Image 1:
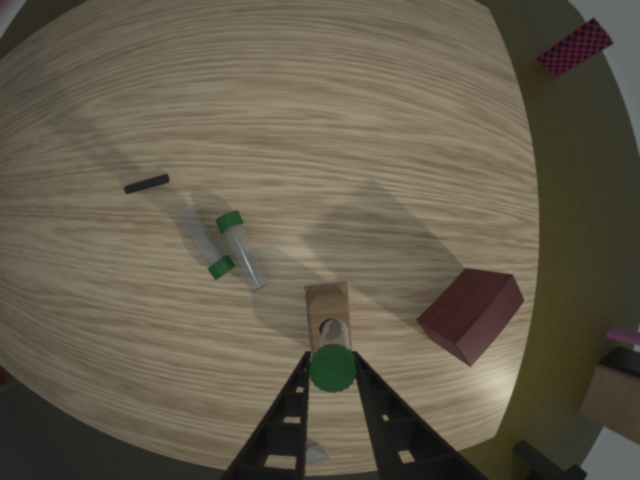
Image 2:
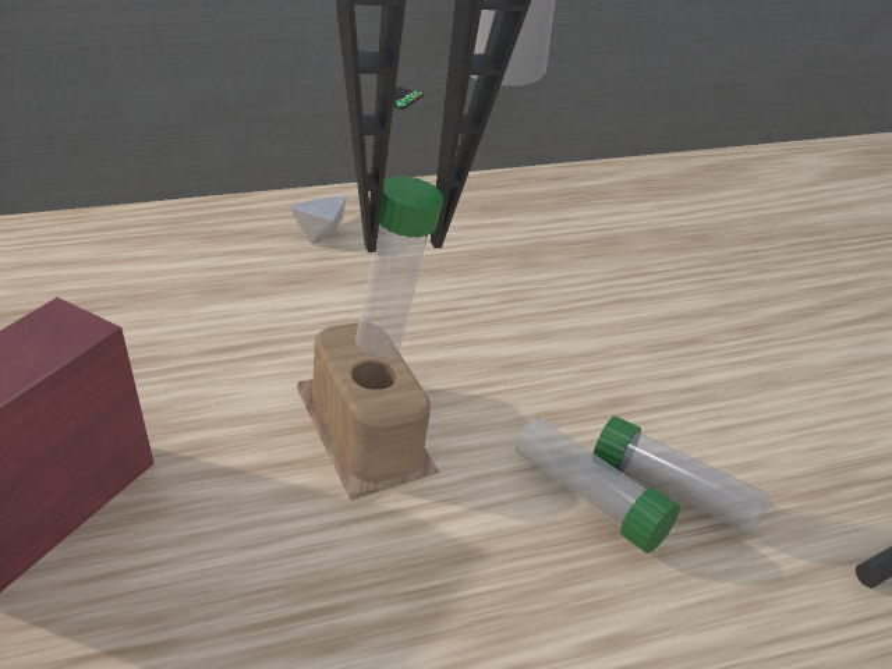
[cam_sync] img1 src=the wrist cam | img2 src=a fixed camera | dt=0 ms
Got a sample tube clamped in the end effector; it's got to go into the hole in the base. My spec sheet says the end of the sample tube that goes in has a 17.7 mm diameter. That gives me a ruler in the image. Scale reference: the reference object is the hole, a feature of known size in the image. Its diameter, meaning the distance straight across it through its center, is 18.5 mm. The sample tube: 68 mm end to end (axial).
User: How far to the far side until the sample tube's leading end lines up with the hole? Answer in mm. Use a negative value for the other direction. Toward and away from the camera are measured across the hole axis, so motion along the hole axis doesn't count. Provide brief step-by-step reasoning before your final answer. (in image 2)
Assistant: Image 2: tip at (377, 344), hole at (374, 373)
Image 1: tip at (335, 330), hole at (330, 329)
Let g be the gap along the axis, d the offset away from image 2's camera, and s the offset to the right in image 2
s ≈ 0.2 mm
In image 2 it looks 11.5 mm out along the axis: 0.78 g + 0.63 d = 11.5
In image 1 it looks 1.1 mm out along the axis: 0.35 g + 0.83 d - 0.44 s = 1.1
Solving: g = 20.6 mm, d = -7.3 mm
So: 7.3

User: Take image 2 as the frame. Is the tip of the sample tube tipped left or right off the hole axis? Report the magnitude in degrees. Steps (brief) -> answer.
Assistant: Tip at (377, 344)
50 mm back along its center line: (402, 235)
If it were straight, that would be at (389, 232)
The difference has a component of 13.5 px right
At about 2.82 px/mm, that's 13.5 / 2.82 = 4.8 mm
Its tail end leans asin(4.8 / 50) = 6° that way, so its tip points left
So: 6° left

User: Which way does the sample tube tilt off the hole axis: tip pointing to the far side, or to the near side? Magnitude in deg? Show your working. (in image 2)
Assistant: Tip at (377, 344)
50 mm back along its center line: (402, 235)
If it were straight, that would be at (389, 232)
The difference has a component of 1.1 px to the near side
At about 1.39 px/mm, that's 1.1 / 1.39 = 0.8 mm
Its tail end leans asin(0.8 / 50) = 1° that way, so its tip points to the far side
So: 1° to the far side
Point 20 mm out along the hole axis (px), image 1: (332, 339)
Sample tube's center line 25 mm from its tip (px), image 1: (334, 342)
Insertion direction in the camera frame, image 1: [-0.01, 0.00, 1.00]
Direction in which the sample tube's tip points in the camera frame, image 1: [0.07, 0.05, 1.00]
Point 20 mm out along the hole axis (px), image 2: (378, 334)
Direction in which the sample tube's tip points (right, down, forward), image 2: [-0.22, 0.78, 0.59]
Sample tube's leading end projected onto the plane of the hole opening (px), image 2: (373, 384)
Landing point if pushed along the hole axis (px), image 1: (333, 321)

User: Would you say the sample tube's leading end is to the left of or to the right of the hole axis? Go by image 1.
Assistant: Right

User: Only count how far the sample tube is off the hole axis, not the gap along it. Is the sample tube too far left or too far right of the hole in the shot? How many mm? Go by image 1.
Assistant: Right, 3.3 mm

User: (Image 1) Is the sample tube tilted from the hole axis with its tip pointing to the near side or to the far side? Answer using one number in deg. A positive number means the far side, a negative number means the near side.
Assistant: 4

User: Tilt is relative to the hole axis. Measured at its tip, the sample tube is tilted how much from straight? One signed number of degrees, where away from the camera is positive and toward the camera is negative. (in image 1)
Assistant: +4°
